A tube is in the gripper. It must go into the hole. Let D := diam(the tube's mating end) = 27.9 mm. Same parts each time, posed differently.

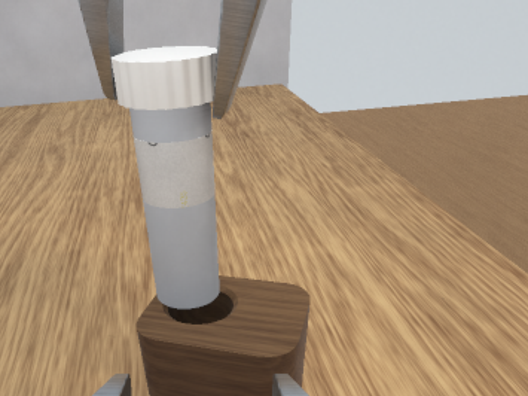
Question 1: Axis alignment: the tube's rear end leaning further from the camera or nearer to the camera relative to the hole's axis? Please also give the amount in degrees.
0°
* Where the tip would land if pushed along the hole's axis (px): [188, 293]
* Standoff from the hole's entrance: 0.1 mm

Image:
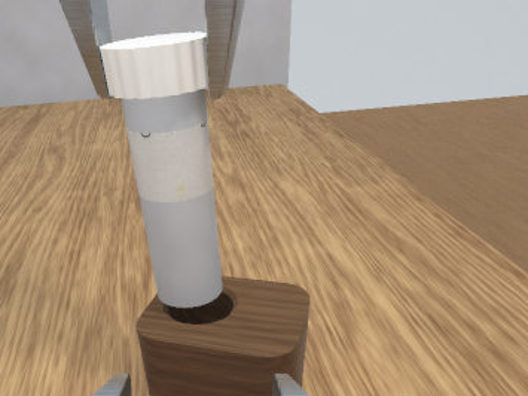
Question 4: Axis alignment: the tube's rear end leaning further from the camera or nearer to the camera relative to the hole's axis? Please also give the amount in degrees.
1° further
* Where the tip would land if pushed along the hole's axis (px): [191, 300]
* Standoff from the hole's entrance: 4.4 mm

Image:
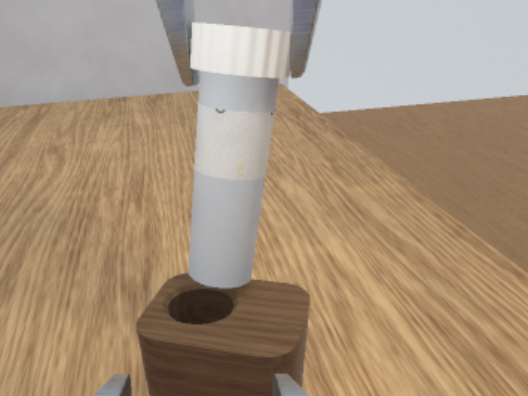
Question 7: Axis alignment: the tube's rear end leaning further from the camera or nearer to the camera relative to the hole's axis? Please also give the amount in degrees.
5° further
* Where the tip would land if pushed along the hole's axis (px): [220, 287]
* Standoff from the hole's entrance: 5.8 mm

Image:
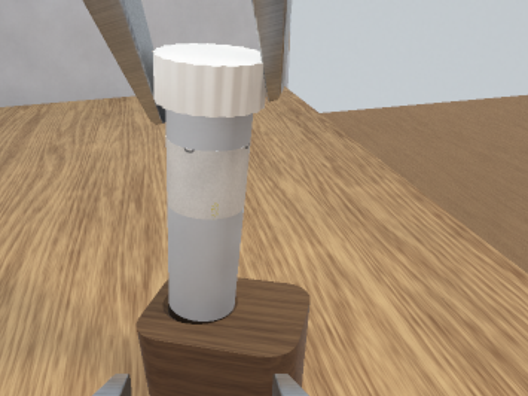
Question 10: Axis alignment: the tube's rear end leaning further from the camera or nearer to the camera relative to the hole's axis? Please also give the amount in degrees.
3° nearer
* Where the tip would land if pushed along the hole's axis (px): [202, 306]
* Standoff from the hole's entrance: 1.5 mm

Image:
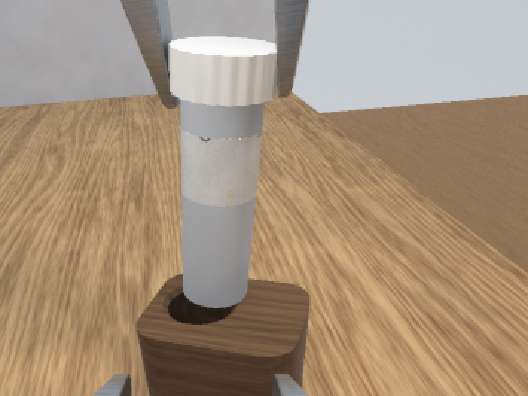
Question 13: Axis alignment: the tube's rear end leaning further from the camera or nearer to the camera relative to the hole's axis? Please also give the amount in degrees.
2° nearer
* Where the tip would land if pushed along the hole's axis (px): [215, 295]
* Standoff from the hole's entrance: 2.4 mm

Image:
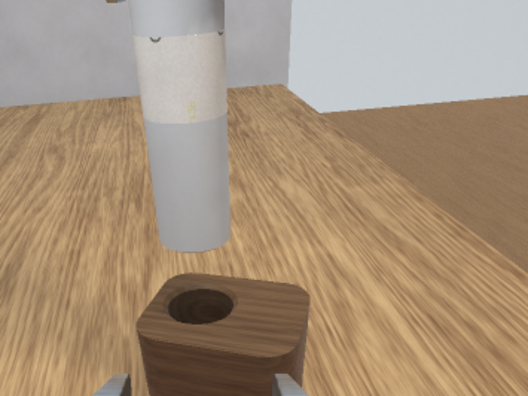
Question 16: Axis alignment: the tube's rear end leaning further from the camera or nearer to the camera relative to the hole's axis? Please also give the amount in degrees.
0°
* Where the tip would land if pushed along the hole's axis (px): [200, 302]
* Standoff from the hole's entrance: 29.9 mm

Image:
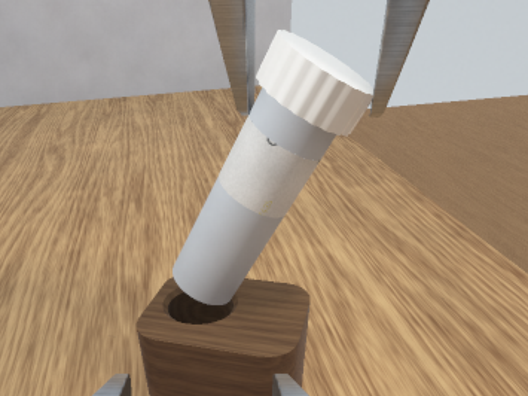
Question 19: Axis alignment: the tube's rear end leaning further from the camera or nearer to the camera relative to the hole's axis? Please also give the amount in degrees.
8° nearer
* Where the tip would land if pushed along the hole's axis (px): [203, 300]
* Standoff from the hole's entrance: 8.5 mm

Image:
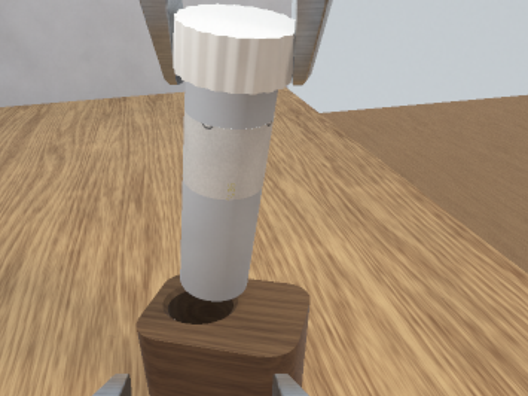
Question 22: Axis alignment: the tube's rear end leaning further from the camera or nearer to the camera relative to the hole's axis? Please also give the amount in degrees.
9° nearer
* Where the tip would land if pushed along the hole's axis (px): [214, 302]
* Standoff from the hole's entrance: 10.9 mm
